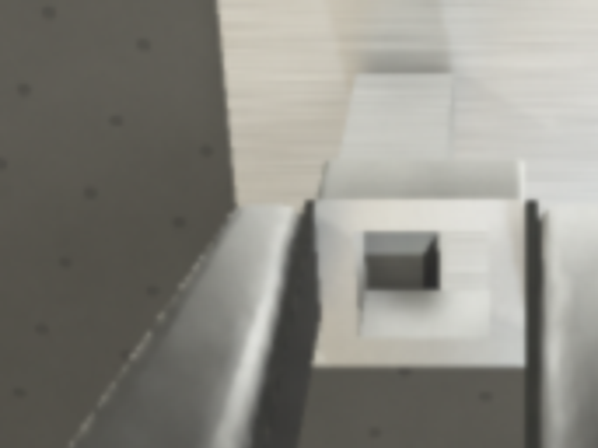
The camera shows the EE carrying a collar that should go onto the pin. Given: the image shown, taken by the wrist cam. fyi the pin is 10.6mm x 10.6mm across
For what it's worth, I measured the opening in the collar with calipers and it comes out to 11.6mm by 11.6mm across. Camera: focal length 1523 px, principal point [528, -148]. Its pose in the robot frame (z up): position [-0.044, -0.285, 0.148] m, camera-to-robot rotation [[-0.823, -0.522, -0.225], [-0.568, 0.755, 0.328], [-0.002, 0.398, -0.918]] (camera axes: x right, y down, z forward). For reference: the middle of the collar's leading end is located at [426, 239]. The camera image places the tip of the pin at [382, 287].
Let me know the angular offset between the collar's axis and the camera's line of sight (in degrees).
38°
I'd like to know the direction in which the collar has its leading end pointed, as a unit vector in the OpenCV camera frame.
[0.00, -0.40, 0.92]
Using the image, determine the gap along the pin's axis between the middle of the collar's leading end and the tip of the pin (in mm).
1 mm
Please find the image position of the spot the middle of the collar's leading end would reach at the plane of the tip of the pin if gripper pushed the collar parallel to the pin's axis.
[427, 231]
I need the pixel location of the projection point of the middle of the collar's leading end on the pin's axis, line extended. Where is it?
[381, 295]
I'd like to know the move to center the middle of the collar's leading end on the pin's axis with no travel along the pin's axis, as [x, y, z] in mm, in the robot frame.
[0.0, 7.7, 0.0]
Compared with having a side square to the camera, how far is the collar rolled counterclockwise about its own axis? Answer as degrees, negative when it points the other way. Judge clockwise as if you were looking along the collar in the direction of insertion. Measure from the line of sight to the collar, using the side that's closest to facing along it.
6
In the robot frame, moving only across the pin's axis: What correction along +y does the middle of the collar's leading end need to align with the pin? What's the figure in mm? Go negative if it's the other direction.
8
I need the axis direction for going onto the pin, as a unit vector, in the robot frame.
[0.00, 0.00, -1.00]
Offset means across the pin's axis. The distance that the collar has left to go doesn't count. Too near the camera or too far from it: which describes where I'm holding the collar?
Too near the camera.
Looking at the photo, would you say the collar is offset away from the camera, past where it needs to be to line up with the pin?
No
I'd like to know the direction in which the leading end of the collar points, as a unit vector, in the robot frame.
[0.00, 0.00, -1.00]
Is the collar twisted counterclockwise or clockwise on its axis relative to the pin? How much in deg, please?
0°
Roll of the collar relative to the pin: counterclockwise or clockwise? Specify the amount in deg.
0°
